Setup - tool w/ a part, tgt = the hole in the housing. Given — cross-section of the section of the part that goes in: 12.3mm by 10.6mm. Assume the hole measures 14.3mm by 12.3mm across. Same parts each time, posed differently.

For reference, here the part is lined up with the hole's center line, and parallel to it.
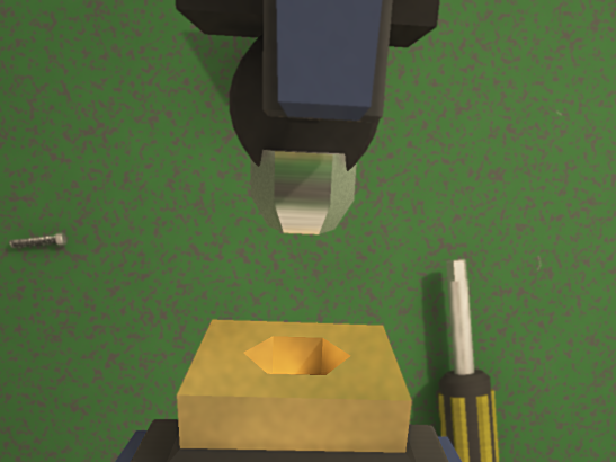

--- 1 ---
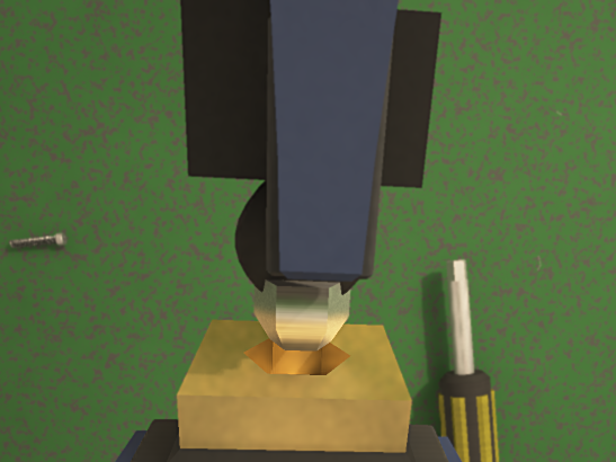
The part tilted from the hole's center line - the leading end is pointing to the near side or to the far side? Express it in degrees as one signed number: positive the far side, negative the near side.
0

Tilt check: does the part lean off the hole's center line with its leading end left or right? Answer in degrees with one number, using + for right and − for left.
0
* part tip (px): [300, 340]
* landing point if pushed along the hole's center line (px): [300, 353]

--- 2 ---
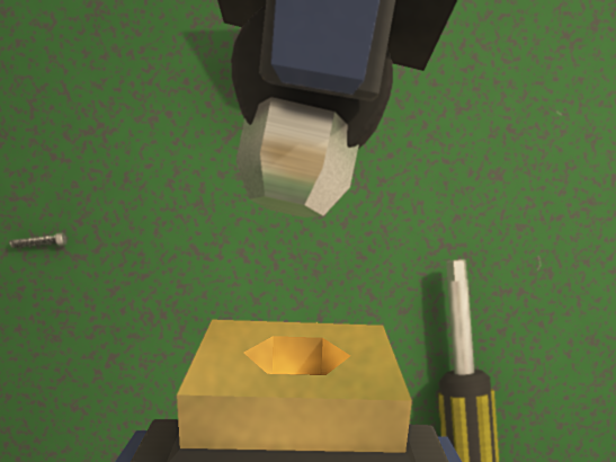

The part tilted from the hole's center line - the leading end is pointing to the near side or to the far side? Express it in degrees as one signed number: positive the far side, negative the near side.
-19

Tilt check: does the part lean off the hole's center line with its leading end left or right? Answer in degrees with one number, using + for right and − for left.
-10
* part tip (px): [286, 207]
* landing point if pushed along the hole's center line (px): [282, 378]

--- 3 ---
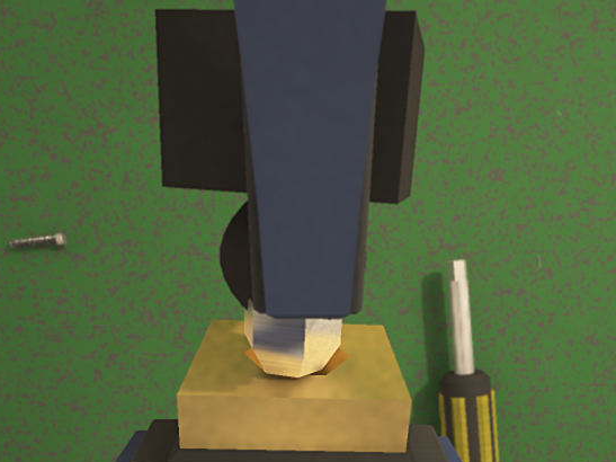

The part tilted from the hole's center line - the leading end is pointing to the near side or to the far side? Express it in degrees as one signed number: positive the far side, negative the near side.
-3

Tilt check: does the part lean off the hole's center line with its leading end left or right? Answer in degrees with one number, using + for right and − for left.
0
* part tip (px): [290, 365]
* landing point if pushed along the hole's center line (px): [290, 368]

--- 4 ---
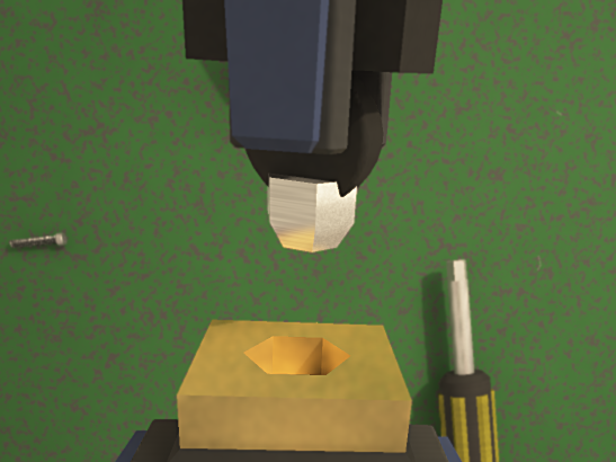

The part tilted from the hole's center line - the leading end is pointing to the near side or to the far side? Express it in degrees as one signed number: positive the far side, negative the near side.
+5

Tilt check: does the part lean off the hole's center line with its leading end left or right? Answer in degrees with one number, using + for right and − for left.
0
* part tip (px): [308, 242]
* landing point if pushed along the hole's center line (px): [304, 338]

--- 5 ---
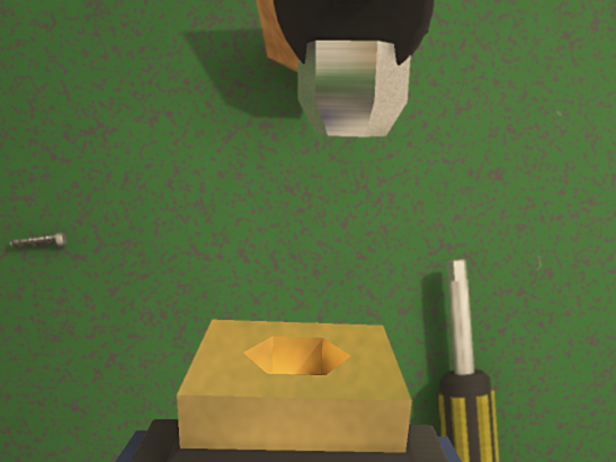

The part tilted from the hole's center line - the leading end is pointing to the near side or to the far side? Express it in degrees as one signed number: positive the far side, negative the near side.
+1

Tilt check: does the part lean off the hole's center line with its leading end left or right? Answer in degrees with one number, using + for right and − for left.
+2
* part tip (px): [350, 134]
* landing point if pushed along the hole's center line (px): [336, 355]

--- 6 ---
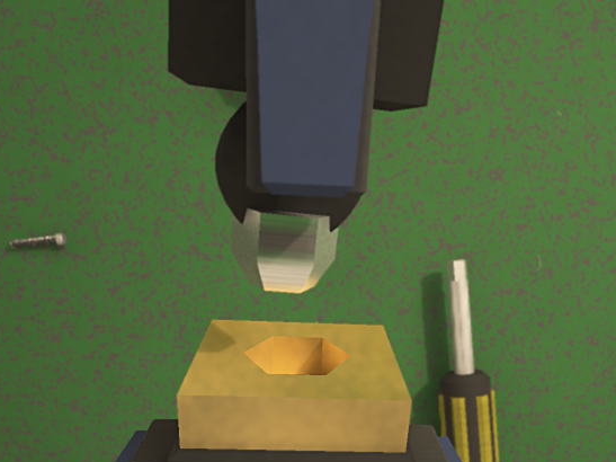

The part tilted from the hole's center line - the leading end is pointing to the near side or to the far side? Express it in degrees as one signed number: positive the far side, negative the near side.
-1

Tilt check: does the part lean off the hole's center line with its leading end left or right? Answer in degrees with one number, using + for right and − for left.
-4
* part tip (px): [281, 283]
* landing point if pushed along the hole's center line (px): [279, 362]

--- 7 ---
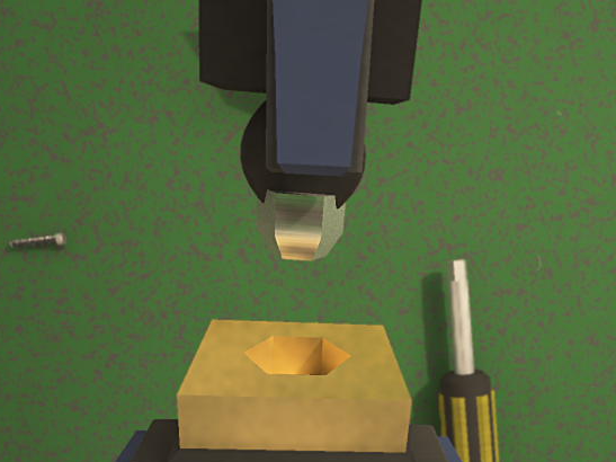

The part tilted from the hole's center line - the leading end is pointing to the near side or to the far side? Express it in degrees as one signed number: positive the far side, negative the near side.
0

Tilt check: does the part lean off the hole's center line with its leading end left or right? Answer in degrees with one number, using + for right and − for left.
-2
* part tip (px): [298, 254]
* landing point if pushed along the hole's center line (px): [295, 325]
